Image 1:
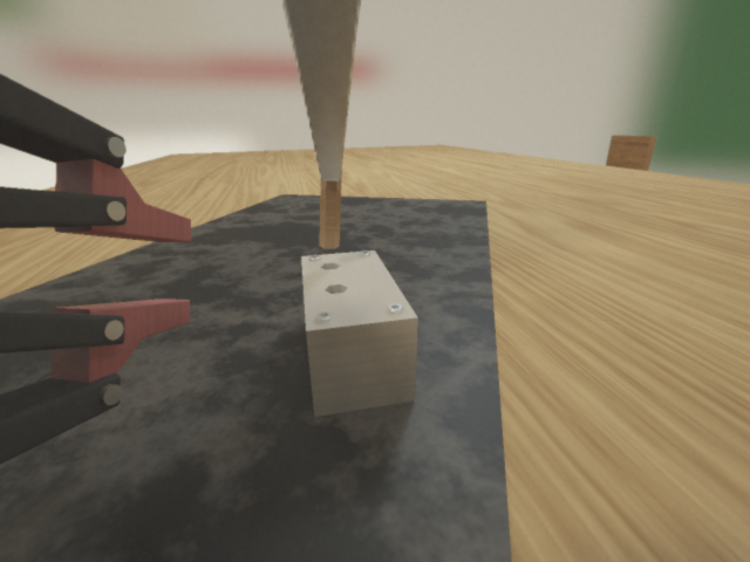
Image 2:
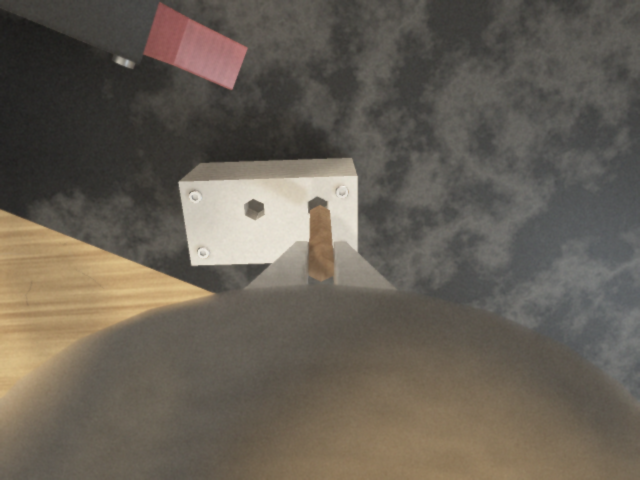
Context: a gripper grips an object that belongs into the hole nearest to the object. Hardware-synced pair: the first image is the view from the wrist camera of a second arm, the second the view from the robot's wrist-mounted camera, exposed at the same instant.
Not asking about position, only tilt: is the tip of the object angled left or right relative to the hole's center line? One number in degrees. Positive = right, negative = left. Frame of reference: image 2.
-1

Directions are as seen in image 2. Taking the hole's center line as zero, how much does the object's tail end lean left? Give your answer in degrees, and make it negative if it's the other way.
-1

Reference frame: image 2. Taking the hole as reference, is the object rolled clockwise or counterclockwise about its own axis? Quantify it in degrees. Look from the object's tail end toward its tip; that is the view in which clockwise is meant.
Clockwise, 2 deg

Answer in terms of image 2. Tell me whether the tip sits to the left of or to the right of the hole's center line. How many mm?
Right, 0.9 mm

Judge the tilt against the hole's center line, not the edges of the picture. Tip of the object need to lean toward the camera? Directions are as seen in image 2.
No
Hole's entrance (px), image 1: (330, 265)
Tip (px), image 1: (329, 246)
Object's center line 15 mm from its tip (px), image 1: (330, 209)
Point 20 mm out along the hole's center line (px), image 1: (327, 218)
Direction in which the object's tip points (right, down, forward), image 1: [-0.07, 0.94, 0.34]
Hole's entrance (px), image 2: (317, 207)
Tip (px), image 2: (319, 215)
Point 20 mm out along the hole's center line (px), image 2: (316, 226)
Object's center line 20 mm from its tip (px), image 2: (320, 242)
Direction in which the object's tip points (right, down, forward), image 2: [-0.01, -0.45, 0.89]
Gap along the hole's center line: 8.2 mm
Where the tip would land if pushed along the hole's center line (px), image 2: (320, 208)
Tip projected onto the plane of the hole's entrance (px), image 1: (330, 265)

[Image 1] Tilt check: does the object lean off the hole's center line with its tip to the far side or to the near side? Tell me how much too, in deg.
Near side, 1 deg

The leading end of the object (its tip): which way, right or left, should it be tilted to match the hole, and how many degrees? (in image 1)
Right, 5°

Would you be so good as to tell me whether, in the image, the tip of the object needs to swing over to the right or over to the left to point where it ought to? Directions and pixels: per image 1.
It needs to swing 5° over to the right.
